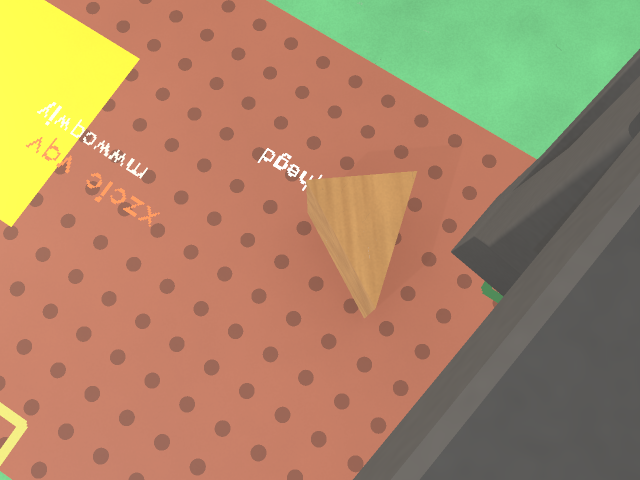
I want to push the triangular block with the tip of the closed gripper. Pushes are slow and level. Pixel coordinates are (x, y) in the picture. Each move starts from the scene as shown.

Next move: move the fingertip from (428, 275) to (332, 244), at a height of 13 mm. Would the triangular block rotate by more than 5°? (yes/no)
yes

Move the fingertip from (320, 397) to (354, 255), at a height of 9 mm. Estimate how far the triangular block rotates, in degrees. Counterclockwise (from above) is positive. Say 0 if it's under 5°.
21
